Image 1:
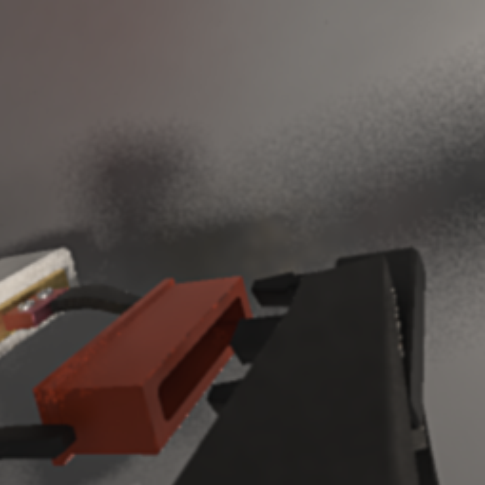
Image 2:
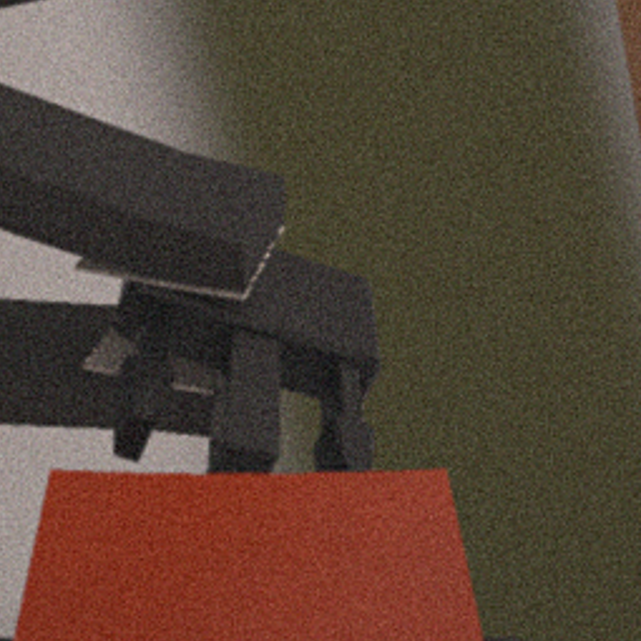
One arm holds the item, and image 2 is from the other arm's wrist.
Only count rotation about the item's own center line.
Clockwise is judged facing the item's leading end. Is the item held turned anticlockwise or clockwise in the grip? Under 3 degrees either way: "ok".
Clockwise

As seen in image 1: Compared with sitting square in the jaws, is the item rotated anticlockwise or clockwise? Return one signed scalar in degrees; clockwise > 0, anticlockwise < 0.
-21
